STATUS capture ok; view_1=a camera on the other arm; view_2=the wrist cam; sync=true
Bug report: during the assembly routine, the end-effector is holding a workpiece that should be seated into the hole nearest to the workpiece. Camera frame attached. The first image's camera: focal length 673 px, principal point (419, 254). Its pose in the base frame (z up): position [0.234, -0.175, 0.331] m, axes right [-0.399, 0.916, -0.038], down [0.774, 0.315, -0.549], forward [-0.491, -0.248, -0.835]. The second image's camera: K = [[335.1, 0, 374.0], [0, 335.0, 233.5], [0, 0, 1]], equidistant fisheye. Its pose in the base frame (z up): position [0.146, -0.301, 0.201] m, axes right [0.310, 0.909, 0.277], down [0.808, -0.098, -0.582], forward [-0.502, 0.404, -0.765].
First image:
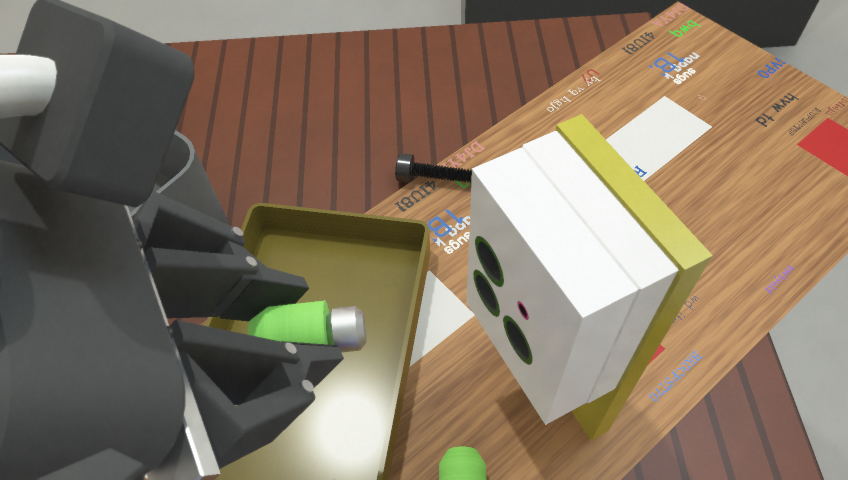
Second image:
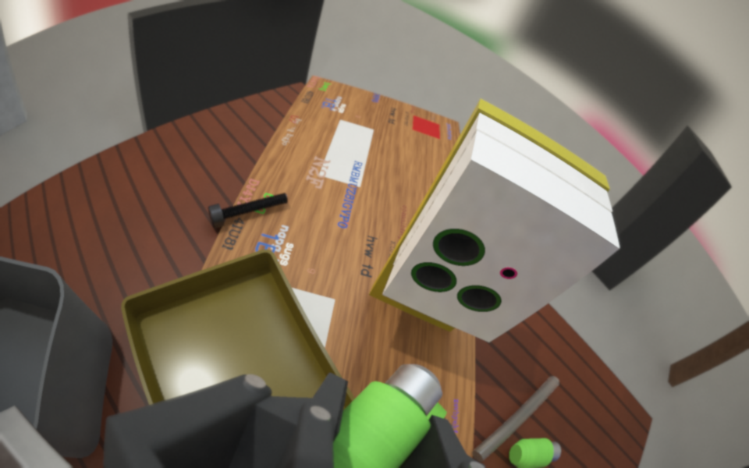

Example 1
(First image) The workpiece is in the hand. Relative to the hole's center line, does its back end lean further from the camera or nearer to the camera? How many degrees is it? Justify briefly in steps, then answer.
If it were straight, the workpiece would be seen about 84° from end-on
It's seen about 94° from end-on
Its back end leans 94 - 84 = 10° further from the camera, so its tip points nearer to the camera
Final answer: 10° further

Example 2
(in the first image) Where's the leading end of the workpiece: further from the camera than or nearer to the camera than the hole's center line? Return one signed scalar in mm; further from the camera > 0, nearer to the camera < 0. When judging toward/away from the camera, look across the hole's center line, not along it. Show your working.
The first image: tip at (364, 327), hole at (489, 261)
The second image: tip at (424, 377), hole at (458, 248)
Let g be the gap along the axis, d the offset away from the first image's camera, and s the offset downward in the first image
s ≈ 2.6 mm
In the first image it looks 53.9 mm out along the axis: 0.95 g + 0.31 d = 53.9
In the second image it looks 0.1 mm across the axis (right is positive): -0.73 d + 0.69 s = 0.1
Solving: g = 56.0 mm, d = 2.3 mm
Final answer: +2.3

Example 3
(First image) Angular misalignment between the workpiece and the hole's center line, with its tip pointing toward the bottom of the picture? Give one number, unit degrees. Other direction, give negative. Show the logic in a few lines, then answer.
Tip at (364, 327)
30 mm back along its center line: (286, 336)
If it were straight, that would be at (291, 361)
The difference has a component of 25.6 px toward the top of the picture
At about 2.64 px/mm, that's 25.6 / 2.64 = 9.7 mm
Its back end leans asin(9.7 / 30) = 19° that way, so its tip points toward the bottom of the picture
Final answer: +19

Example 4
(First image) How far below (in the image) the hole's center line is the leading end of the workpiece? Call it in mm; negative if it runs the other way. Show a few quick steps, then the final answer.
Tip at (364, 327), hole at (489, 261)
Gap along the axis ≈ 55.9 mm
Pushed straight in, it lands at (490, 268)
Its miss has a component of 6.6 px toward the bottom of the picture
Scale that way ≈ 2.5 px/mm
Offset = 6.6 / 2.5 = 2.6 mm
Final answer: +2.6
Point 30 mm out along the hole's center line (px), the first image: (422, 292)
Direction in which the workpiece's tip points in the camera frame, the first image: [0.99, -0.11, 0.02]
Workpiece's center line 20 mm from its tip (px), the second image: (386, 421)
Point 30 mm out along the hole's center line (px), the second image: (443, 308)
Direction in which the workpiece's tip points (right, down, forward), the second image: [0.64, -0.48, 0.60]
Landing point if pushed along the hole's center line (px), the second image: (457, 253)
